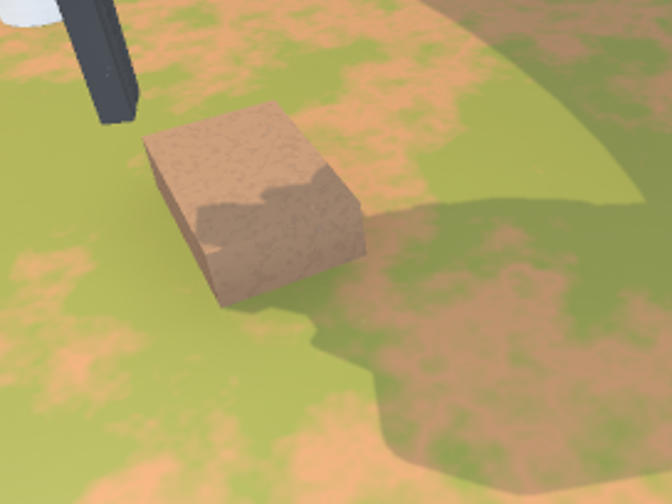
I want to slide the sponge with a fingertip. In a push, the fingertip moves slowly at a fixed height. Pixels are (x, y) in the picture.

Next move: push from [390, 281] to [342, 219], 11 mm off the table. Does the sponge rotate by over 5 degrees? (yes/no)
yes
